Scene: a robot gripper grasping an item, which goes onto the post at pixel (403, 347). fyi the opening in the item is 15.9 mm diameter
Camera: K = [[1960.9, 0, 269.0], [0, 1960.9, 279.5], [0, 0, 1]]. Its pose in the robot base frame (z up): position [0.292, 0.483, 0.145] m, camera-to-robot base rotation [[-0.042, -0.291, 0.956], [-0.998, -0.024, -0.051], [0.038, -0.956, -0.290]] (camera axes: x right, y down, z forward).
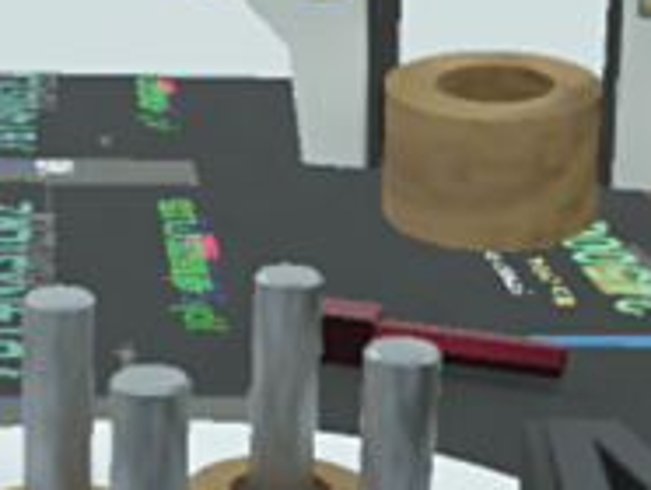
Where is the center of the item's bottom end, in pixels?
(489, 210)

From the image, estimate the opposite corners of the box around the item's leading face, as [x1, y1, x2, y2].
[383, 171, 596, 252]

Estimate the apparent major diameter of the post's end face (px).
66 px

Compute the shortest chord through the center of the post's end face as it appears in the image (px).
21 px

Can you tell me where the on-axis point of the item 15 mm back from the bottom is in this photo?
(493, 105)

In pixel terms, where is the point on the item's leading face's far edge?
(490, 171)

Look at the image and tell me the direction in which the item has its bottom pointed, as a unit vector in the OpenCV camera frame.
[0.01, 0.91, 0.41]

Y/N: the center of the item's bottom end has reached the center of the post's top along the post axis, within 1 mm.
no

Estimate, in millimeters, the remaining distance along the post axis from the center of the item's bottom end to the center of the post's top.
16.0 mm

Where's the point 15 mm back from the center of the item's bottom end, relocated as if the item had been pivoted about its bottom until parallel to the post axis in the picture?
(497, 101)

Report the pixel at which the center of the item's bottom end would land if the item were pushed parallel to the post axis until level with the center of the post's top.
(481, 322)

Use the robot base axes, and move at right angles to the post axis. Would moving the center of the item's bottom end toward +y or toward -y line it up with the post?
+y

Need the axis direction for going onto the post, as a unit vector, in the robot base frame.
[0.00, 0.00, -1.00]

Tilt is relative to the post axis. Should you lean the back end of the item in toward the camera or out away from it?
away

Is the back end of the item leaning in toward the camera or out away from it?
toward

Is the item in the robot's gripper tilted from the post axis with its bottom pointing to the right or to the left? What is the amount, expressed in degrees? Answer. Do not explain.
right, 2.1°

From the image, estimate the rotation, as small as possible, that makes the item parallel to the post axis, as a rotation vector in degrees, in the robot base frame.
[3, 7, 0]

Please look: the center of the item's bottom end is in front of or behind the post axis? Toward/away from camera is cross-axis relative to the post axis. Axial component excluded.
behind

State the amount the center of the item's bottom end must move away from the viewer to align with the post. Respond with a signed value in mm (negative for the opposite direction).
-13.1

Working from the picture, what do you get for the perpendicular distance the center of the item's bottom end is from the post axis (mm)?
16.6 mm
